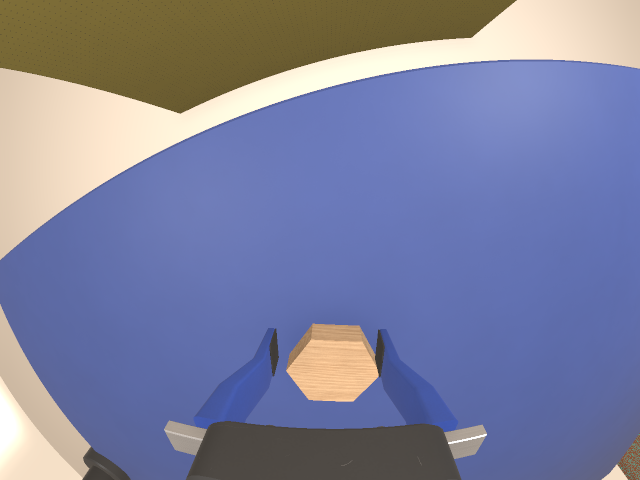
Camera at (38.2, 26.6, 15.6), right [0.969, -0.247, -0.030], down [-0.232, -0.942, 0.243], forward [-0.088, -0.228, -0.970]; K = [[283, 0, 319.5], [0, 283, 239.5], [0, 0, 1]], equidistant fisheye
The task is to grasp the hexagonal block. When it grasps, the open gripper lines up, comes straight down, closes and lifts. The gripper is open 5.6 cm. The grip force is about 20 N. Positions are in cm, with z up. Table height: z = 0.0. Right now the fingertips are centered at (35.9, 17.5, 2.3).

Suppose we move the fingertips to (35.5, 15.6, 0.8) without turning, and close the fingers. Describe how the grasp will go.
A finger hits the hexagonal block on the way in.

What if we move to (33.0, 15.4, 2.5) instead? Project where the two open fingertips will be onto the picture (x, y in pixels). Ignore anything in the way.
(245, 377) and (335, 381)
